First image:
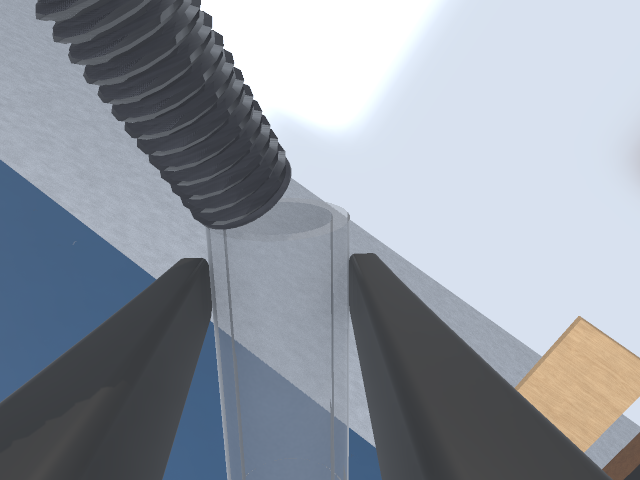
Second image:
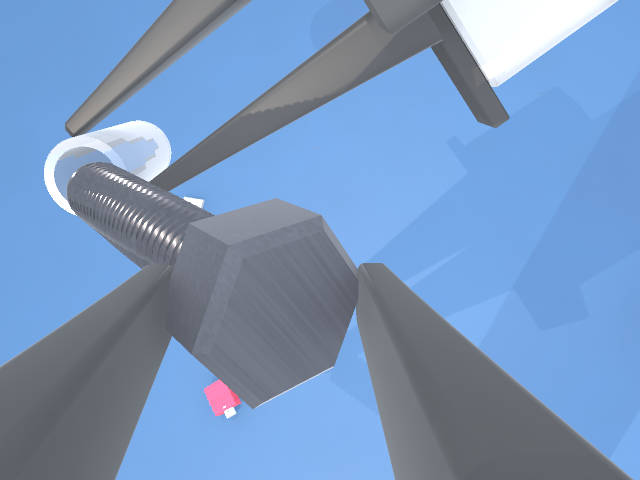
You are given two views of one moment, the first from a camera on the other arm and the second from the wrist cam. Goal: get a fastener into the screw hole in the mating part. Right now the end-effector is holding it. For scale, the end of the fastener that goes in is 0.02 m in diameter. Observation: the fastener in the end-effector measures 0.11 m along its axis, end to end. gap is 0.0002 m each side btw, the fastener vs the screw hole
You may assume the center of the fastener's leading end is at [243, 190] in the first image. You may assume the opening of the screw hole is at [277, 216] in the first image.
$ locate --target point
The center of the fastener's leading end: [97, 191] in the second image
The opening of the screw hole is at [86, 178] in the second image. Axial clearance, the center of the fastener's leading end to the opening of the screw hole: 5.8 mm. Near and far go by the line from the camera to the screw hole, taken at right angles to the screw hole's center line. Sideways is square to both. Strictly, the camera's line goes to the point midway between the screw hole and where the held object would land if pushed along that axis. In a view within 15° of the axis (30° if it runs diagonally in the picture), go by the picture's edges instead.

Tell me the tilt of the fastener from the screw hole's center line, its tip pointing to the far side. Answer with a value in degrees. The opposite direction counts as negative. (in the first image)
+26
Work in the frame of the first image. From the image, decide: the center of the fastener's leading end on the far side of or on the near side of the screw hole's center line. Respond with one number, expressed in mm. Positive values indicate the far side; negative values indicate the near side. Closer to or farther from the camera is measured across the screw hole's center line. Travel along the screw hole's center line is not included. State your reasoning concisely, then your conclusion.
The first image: tip at [243, 190], screw hole at [277, 216]
The second image: tip at [97, 191], screw hole at [86, 178]
Let g be the gap along the axis, d the offset away from the first image's camera, and s the offset to the right in the first image
s ≈ -6.0 mm
In the first image it looks 5.0 mm out along the axis: 0.96 g + 0.3 d + 0.01 s = 5.0
In the second image it looks -0.9 mm out along the axis: 0.37 g + 0.89 d + 0.25 s = -0.9
Solving: g = 5.8 mm, d = -1.7 mm
Answer: -1.7
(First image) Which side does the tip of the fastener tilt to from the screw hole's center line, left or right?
right
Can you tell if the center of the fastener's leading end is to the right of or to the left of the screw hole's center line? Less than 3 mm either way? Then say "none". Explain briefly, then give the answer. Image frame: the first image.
Tip at [243, 190], screw hole at [277, 216]
Gap along the axis ≈ 5.8 mm
Pushed straight in, it lands at [245, 221]
Its miss has a component of 32.9 px left
Scale that way ≈ 5.46 px/mm
Offset = 32.9 / 5.46 = 6.0 mm
Answer: left
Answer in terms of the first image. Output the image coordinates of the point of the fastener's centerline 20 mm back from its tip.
[184, 100]
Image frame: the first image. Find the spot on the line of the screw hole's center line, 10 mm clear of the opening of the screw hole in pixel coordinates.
[275, 163]
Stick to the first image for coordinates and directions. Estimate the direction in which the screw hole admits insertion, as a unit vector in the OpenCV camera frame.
[0.01, 0.94, 0.34]
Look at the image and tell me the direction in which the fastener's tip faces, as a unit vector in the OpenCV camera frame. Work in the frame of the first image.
[0.36, 0.62, 0.69]
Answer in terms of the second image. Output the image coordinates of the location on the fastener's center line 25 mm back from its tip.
[124, 208]
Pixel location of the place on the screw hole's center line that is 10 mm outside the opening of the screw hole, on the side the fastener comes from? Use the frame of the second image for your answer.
[74, 183]
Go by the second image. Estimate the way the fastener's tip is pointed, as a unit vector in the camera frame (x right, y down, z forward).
[-0.60, -0.26, 0.75]
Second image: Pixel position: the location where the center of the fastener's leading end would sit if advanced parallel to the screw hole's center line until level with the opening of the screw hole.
[103, 188]
